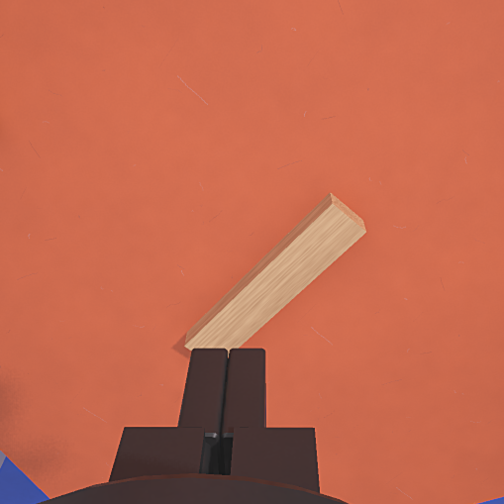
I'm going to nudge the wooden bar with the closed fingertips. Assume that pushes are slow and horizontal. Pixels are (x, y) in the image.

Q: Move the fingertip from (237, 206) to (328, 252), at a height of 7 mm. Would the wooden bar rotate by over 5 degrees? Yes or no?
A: Yes
